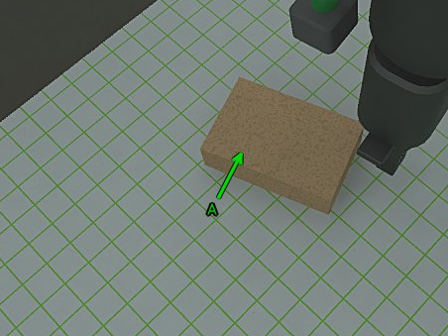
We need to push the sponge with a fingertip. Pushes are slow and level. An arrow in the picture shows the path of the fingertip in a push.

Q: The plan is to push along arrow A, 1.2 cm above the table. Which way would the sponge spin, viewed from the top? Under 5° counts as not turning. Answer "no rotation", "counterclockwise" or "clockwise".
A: clockwise
